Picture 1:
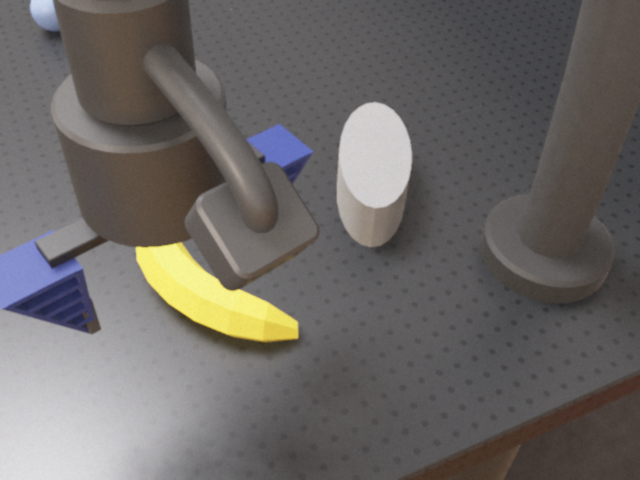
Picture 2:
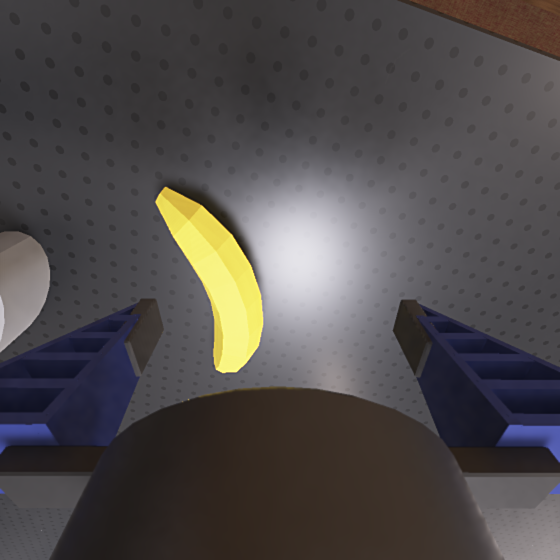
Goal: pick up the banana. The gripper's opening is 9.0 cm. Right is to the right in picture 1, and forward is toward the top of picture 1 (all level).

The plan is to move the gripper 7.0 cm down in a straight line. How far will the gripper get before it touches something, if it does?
About 5.6 cm
